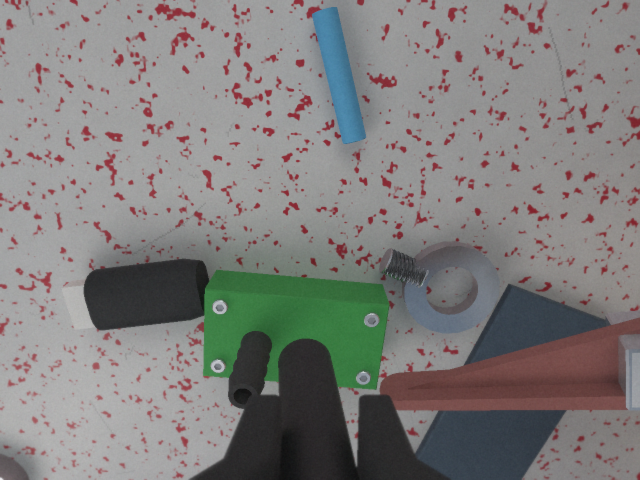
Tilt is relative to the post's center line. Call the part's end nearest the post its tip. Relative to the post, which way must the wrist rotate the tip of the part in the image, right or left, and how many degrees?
Right, 6 degrees
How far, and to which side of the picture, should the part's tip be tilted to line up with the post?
6° to the right
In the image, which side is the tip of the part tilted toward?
Left
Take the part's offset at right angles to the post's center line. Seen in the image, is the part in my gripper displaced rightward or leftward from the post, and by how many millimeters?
Rightward, 15.3 mm
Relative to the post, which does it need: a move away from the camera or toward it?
away
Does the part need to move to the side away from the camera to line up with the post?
Yes
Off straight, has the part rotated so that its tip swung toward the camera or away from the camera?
Away from the camera
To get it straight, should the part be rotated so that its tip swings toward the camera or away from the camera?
Toward the camera
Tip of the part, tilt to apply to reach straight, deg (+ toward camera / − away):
2°
